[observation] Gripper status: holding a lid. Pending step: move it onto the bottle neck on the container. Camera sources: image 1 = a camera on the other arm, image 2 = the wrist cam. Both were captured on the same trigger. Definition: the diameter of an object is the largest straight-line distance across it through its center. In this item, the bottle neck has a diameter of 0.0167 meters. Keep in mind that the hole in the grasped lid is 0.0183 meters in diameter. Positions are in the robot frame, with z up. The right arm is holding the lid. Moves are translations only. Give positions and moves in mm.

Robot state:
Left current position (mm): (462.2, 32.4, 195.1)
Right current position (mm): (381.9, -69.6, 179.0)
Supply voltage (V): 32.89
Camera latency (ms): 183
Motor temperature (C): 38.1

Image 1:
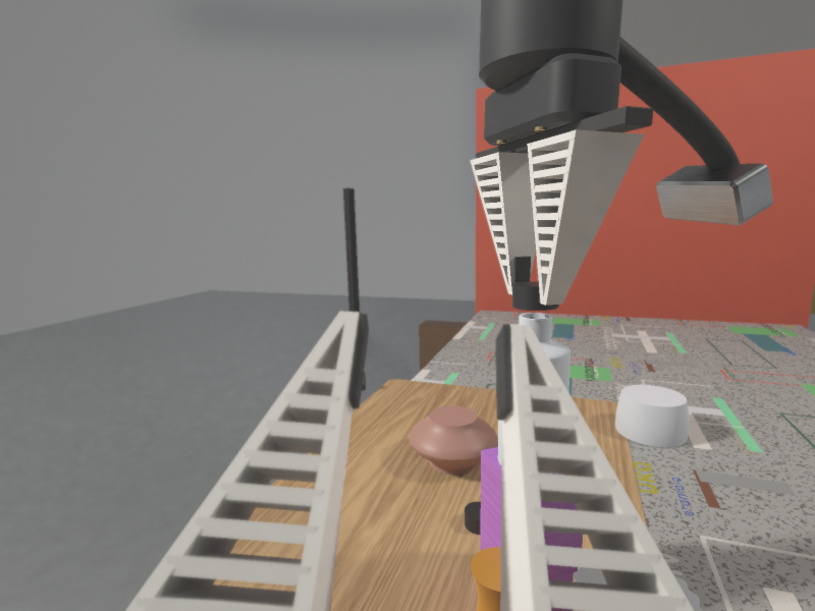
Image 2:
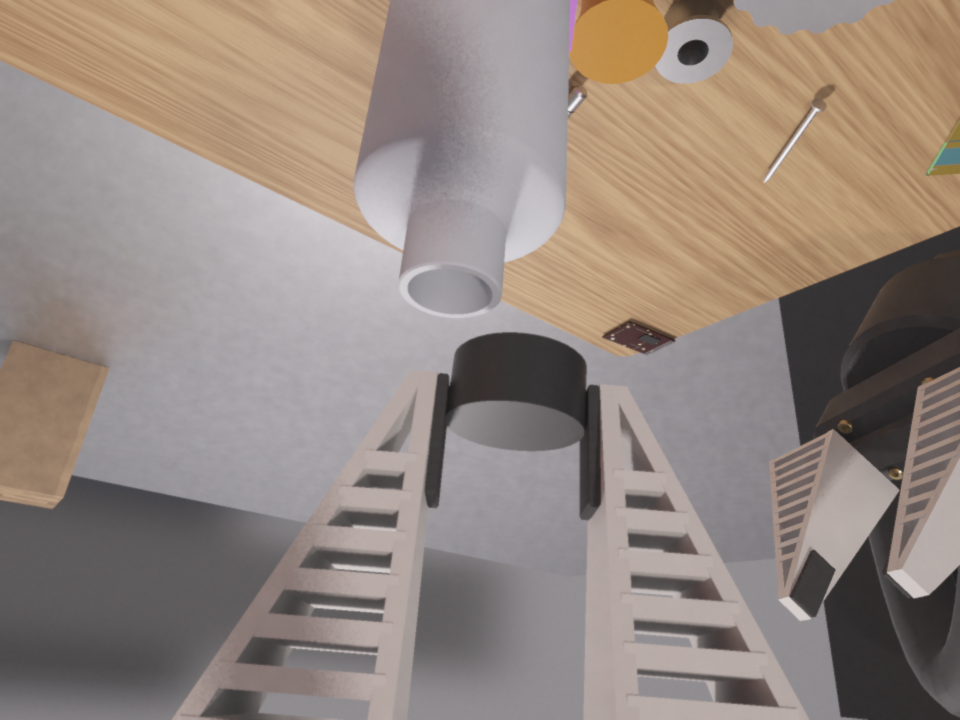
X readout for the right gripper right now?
381.9
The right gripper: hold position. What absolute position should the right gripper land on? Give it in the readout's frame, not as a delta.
(381.9, -69.6, 179.0)
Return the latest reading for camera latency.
183 ms
